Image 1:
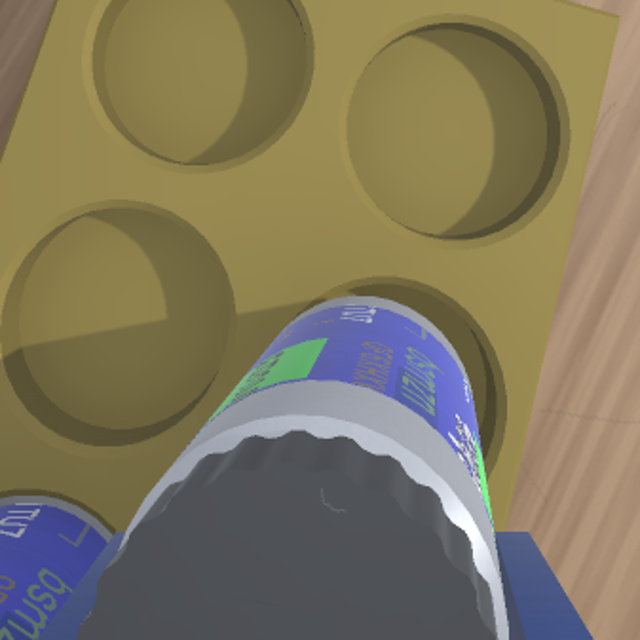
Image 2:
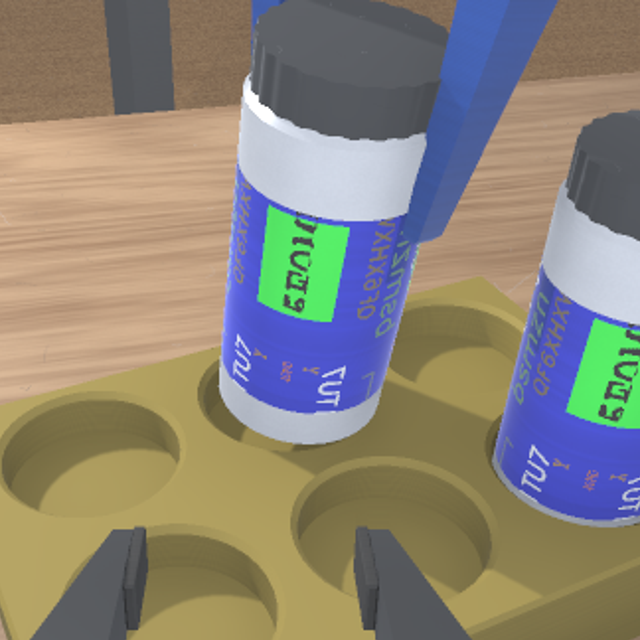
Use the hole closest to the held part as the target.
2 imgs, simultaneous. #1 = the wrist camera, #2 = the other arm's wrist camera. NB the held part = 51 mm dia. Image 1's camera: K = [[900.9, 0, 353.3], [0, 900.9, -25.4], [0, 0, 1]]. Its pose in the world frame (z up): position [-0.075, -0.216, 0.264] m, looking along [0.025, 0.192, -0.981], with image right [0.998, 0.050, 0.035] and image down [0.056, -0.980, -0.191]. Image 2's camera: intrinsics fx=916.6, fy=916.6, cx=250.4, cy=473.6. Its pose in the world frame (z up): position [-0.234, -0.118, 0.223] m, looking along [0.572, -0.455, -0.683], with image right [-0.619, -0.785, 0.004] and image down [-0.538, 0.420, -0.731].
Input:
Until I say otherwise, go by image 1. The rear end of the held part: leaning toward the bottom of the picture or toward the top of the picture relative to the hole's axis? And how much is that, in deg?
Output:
0°

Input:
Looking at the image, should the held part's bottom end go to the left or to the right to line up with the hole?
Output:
right

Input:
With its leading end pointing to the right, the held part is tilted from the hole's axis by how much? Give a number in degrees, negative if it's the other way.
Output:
7

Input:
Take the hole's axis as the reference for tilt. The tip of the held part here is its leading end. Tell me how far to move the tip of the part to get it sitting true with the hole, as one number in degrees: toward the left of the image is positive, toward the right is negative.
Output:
7°

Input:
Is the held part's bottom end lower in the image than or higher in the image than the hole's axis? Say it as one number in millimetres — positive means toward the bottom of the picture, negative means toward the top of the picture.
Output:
0.2
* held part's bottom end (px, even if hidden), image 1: (362, 410)
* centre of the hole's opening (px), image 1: (384, 405)
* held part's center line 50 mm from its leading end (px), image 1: (340, 493)
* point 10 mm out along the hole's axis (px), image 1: (387, 417)
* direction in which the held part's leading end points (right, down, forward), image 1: [0.09, 0.18, 0.98]
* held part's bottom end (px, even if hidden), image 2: (298, 390)
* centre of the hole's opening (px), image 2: (286, 392)
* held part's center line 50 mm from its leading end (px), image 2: (320, 259)
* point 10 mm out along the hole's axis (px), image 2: (287, 367)
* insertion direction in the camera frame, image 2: [0.00, 0.73, 0.68]
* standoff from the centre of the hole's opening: 3.7 mm
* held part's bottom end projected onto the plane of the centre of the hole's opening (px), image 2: (297, 399)
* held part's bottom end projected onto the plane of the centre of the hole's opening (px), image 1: (361, 406)

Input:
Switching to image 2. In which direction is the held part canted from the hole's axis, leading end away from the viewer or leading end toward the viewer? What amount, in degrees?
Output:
away, 5°

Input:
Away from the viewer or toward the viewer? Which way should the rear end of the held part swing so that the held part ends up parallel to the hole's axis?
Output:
away
